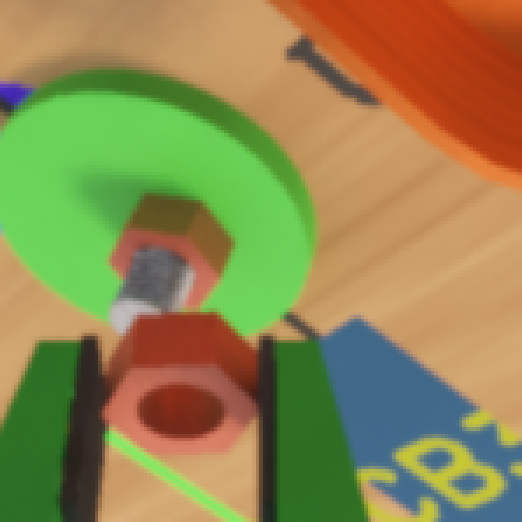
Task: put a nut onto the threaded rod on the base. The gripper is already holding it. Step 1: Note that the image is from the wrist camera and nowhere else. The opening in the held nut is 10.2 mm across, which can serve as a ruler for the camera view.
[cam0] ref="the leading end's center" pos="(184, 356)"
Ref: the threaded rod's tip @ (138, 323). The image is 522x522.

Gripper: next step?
Tilt the nut's back end 14° to the left and 6° away from the viewer, pivoting on its leading end. Shift the nut 7.2 mm to the left and 26.0 mm away from the viewer. Then guide it straight on.
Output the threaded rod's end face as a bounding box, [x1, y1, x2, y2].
[107, 301, 170, 345]
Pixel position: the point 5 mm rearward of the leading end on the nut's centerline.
(182, 388)
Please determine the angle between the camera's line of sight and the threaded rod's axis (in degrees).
53°
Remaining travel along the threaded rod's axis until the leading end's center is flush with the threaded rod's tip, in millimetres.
21.6 mm
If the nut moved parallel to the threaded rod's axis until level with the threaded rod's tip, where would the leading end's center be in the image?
(234, 233)
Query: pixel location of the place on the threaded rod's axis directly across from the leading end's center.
(86, 440)
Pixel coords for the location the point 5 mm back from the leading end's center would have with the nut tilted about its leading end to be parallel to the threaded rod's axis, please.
(171, 388)
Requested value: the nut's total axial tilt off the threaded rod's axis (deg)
15°
